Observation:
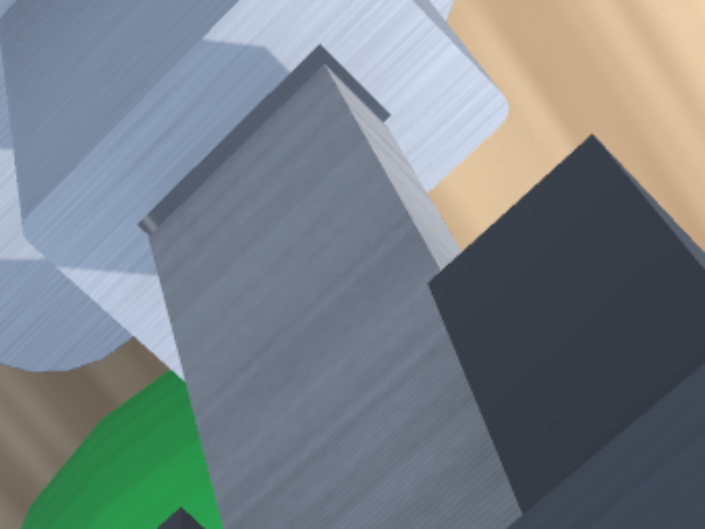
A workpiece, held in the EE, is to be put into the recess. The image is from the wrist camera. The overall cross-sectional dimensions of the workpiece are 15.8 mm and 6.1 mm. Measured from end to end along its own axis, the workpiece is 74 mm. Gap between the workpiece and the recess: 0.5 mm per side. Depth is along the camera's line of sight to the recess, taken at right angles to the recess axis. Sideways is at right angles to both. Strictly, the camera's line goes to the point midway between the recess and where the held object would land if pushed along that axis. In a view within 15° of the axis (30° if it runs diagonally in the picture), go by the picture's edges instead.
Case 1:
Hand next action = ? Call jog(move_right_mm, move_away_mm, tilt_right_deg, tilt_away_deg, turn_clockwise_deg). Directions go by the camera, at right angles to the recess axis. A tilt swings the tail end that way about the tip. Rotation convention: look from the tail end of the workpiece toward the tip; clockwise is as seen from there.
jog(0.1, 0.1, 0, 0, 0)

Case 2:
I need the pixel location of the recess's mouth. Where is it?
(262, 170)

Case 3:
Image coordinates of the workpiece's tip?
(264, 178)

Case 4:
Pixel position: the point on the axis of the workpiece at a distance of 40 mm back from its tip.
(376, 448)

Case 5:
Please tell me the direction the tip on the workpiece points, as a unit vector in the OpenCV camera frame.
[-0.01, -0.52, 0.86]

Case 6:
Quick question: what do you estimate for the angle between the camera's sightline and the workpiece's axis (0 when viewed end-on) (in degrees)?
21°

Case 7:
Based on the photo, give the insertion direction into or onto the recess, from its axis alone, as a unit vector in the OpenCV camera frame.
[-0.01, -0.52, 0.86]

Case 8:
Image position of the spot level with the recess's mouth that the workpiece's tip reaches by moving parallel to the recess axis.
(260, 169)
